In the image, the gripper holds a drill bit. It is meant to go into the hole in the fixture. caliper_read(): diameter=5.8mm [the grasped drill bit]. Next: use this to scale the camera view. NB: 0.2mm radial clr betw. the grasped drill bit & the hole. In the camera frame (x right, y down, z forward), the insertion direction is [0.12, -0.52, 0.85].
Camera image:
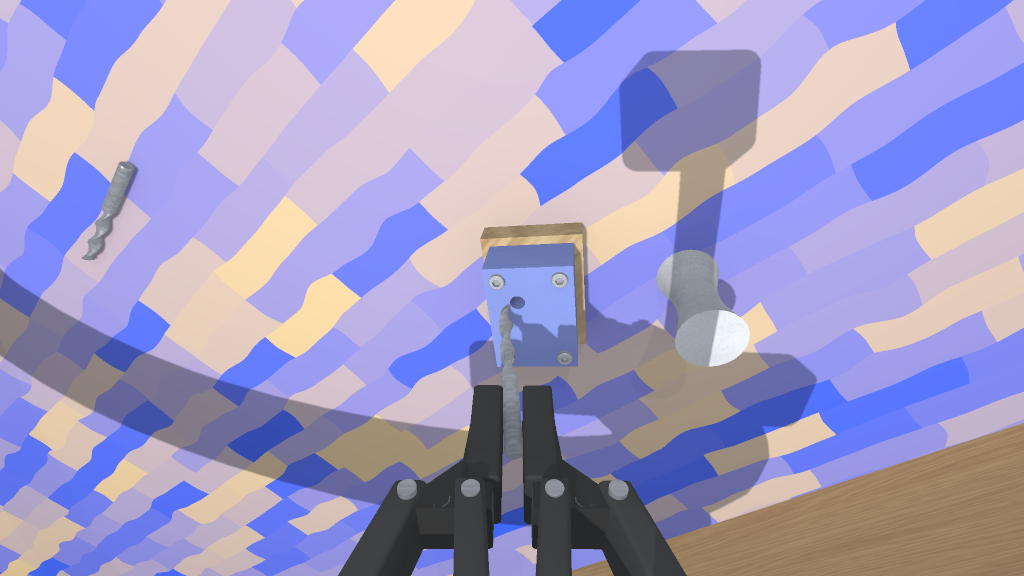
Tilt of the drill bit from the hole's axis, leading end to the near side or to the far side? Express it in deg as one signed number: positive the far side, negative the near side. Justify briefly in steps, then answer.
If it were straight, the drill bit would be seen about 35° from end-on
It's seen about 38° from end-on
Its rear end leans 38 - 35 = 3° to the far side, so its leading end points to the near side
Answer: -3
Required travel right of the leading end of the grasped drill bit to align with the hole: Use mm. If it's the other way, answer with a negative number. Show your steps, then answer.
Leading end at (505, 310), hole at (517, 302)
Gap along the axis ≈ 1.3 mm
Pushed straight in, it lands at (505, 308)
Its miss has a component of 10.6 px left
Scale that way ≈ 2.44 px/mm
Offset = 10.6 / 2.44 = 4.3 mm
Answer: 4.3
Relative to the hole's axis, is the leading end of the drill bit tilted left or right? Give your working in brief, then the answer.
Leading end at (505, 310)
50 mm back along its center line: (511, 406)
If it were straight, that would be at (484, 397)
The difference has a component of 27.9 px right
At about 3.11 px/mm, that's 27.9 / 3.11 = 9.0 mm
Its rear end leans asin(9.0 / 50) = 10° that way, so its leading end points left
Answer: left
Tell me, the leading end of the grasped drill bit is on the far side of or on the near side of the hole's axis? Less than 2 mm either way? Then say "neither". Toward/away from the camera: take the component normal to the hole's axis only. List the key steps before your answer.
Leading end at (505, 310), hole at (517, 302)
Gap along the axis ≈ 1.3 mm
Pushed straight in, it lands at (505, 308)
Its miss has a component of 8.1 px to the far side
Scale that way ≈ 2.02 px/mm
Offset = 8.1 / 2.02 = 4.0 mm
Answer: far side
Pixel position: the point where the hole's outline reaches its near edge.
(518, 296)
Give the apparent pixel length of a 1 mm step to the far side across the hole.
2.0
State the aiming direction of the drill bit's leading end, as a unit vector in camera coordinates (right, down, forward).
[-0.05, -0.58, 0.81]
